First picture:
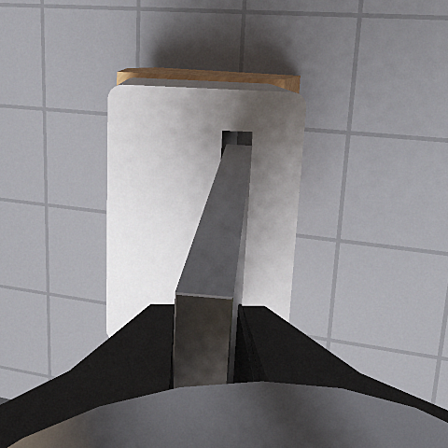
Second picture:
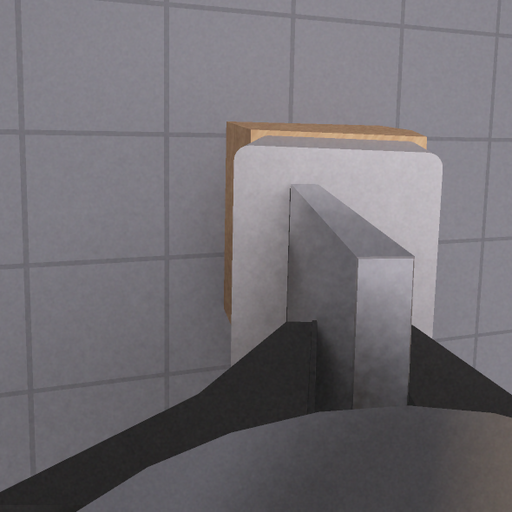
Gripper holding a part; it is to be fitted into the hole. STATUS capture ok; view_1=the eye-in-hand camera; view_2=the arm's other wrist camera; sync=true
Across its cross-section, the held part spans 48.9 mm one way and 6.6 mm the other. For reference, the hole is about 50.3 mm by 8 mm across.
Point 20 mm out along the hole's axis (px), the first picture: [241, 248]
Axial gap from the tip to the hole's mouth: 2.8 mm
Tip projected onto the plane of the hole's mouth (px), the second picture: [302, 279]
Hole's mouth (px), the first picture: [232, 223]
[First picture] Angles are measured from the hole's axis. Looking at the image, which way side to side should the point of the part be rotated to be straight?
Left
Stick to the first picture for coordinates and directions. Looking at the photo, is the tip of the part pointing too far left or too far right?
It's pointing too far right.
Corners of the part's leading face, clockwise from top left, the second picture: [290, 183], [318, 184], [311, 377], [285, 379]
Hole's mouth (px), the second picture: [303, 287]
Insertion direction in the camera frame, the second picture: [-0.04, -0.13, 0.99]
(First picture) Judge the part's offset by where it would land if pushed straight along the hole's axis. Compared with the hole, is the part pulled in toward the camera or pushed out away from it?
Pushed out
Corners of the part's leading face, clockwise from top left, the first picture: [226, 144], [252, 145], [241, 317], [217, 315]
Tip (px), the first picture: [234, 234]
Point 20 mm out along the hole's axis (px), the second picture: [297, 316]
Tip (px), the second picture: [301, 282]
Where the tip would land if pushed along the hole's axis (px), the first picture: [232, 230]
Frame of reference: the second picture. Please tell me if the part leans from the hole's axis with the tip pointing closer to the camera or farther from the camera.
Farther
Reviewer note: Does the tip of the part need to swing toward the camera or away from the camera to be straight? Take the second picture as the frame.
The tip needs to swing 4° toward the camera.
